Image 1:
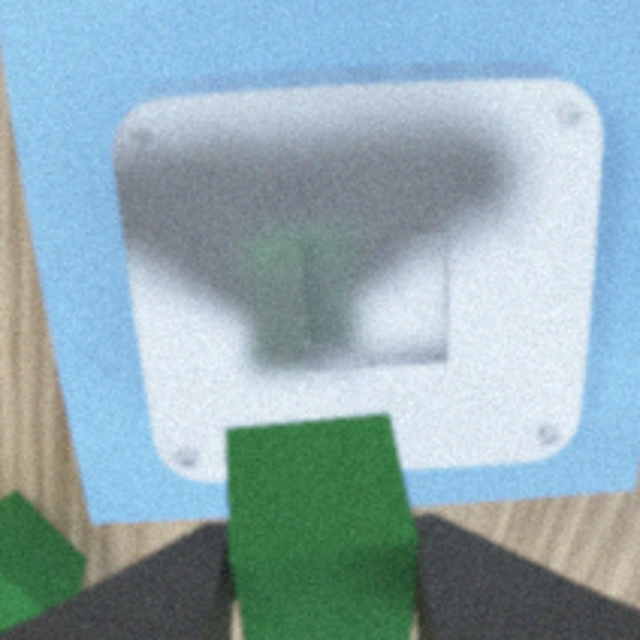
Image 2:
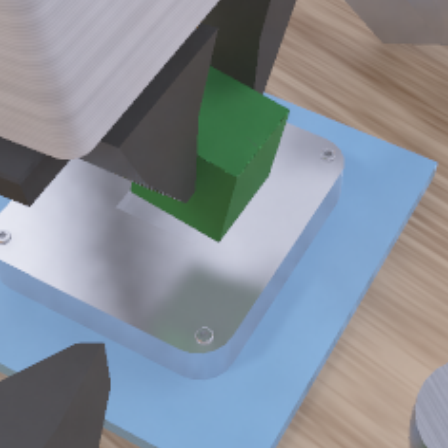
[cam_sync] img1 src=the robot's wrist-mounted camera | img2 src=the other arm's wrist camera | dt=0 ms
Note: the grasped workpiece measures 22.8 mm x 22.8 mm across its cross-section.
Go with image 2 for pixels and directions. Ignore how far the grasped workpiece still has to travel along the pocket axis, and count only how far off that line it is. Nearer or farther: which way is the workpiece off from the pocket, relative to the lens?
Nearer
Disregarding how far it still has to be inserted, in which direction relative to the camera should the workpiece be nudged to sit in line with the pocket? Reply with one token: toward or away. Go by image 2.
away
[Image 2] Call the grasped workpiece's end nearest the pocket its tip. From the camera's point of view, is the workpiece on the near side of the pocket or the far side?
The near side.
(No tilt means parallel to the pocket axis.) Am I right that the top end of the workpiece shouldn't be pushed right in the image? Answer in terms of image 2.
Yes
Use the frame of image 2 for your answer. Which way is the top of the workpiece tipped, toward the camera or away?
toward
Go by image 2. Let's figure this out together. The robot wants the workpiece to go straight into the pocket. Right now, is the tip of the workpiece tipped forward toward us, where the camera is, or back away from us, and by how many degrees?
Back away from us, 3 degrees.
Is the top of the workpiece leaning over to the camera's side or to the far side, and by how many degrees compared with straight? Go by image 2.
To the camera's side, 3 degrees.
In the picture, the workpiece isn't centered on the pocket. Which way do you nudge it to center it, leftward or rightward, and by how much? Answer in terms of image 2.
Leftward, 5.3 mm
